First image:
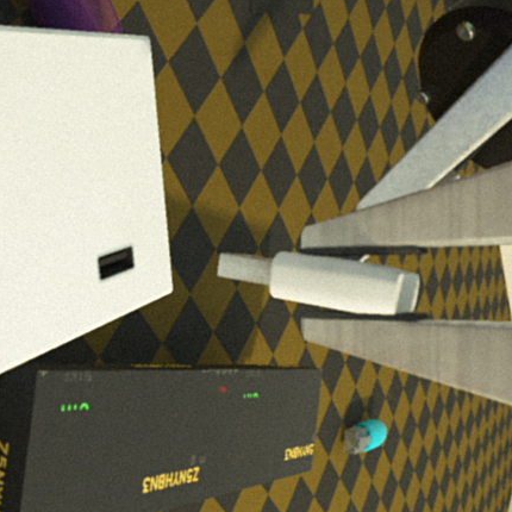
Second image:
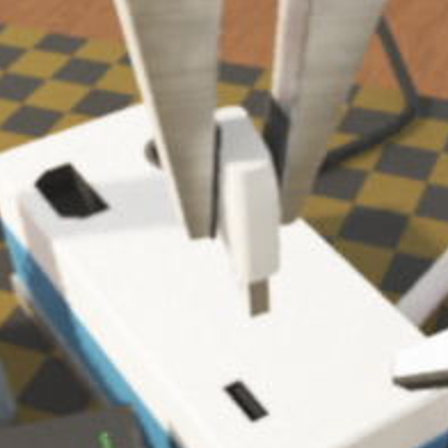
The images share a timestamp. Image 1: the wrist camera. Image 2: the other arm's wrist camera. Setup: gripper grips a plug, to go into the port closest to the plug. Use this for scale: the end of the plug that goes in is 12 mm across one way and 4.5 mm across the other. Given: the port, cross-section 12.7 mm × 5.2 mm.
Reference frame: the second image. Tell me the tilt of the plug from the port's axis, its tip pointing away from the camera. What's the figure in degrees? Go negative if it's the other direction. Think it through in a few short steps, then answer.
Tip at [250, 295]
30 mm back along its center line: [238, 157]
If it were straight, that would be at [255, 150]
The difference has a component of 6.0 px closer to the camera
At about 3.8 px/mm, that's 6.0 / 3.8 = 1.6 mm
Its back end leans asin(1.6 / 30) = 3° that way, so its tip points farther from the camera
Answer: 3

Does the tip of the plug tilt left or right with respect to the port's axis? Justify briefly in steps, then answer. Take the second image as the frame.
Tip at [250, 295]
30 mm back along its center line: [238, 157]
If it were straight, that would be at [255, 150]
The difference has a component of 16.5 px left
At about 6.19 px/mm, that's 16.5 / 6.19 = 2.7 mm
Its back end leans asin(2.7 / 30) = 5° that way, so its tip points right
Answer: Right

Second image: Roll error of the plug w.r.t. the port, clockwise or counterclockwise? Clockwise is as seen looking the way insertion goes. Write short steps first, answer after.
Across its tip, its midline runs from [239, 298] to [261, 292]
Matched to the port, that would run from [241, 300] to [260, 290]
So it's rolled about 14° clockwise
Answer: Clockwise

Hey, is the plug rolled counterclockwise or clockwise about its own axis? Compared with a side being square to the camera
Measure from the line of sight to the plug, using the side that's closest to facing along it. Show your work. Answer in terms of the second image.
Across its tip, its midline runs from [239, 298] to [261, 292]
Square to the camera, that would run from [239, 296] to [262, 294]
So it's rolled about 16° counterclockwise
Answer: Counterclockwise

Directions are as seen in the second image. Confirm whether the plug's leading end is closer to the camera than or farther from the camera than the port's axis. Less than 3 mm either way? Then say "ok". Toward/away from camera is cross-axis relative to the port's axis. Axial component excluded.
ok
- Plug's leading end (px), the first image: [232, 264]
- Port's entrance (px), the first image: [116, 262]
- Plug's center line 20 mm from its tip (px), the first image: [331, 281]
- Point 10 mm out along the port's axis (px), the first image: [153, 264]
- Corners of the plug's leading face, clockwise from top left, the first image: [219, 252], [247, 254], [244, 276], [216, 276]
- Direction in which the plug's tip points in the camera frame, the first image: [-0.84, -0.16, 0.53]
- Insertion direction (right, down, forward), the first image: [-0.84, -0.06, 0.55]
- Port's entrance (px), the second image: [246, 401]
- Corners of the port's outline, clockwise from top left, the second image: [221, 387], [240, 378], [271, 414], [252, 424]
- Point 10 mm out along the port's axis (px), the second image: [246, 370]
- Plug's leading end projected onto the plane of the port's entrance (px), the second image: [247, 396]
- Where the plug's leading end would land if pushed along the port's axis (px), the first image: [113, 259]
